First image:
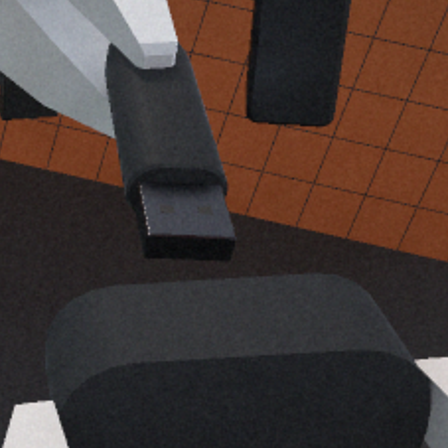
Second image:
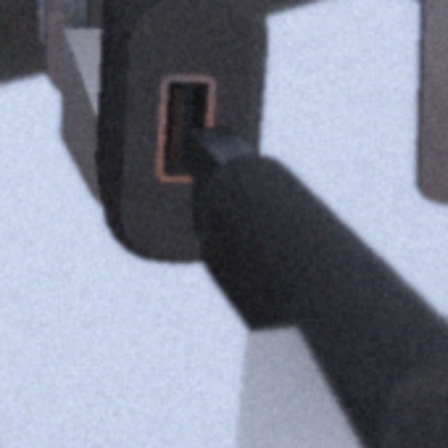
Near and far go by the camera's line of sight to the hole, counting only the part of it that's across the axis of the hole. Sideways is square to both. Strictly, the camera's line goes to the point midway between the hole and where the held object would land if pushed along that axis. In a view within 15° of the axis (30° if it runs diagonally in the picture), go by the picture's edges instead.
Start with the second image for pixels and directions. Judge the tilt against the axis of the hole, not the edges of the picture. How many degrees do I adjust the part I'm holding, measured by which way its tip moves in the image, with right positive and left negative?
10°
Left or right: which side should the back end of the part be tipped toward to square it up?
Left
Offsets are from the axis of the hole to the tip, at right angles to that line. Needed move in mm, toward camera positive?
-2 mm
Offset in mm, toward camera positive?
2 mm
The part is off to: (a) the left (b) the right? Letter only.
b
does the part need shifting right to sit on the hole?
no
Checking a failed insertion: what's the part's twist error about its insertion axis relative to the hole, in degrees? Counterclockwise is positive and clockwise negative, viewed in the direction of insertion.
5°
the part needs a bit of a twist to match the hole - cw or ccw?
cw
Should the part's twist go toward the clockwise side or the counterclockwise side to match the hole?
clockwise
